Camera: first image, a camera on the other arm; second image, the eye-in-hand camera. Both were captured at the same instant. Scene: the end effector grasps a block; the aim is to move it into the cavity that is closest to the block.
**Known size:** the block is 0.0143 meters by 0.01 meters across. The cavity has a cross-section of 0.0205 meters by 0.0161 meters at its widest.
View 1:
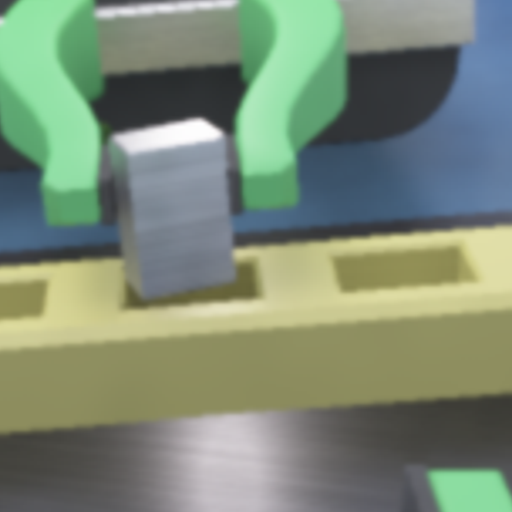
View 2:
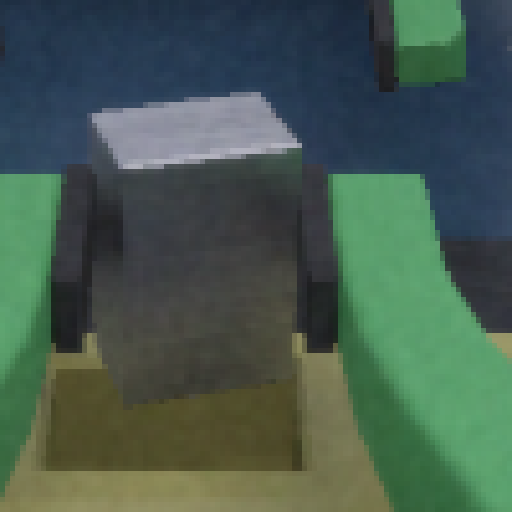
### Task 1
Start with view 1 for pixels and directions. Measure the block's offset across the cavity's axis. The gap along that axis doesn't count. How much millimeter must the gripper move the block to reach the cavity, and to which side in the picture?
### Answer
2 mm to the right
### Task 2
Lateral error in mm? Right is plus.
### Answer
-2 mm
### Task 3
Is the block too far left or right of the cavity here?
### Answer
left
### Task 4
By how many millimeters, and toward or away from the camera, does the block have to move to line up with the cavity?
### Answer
4 mm away from the camera.
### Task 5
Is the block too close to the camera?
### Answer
Yes.
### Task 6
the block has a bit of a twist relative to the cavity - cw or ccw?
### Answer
ccw
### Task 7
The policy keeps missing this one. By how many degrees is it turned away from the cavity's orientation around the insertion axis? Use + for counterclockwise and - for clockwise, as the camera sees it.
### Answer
17°
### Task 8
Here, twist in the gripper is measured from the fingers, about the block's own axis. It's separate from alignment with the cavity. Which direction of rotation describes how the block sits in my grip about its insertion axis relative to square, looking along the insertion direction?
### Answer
Counterclockwise
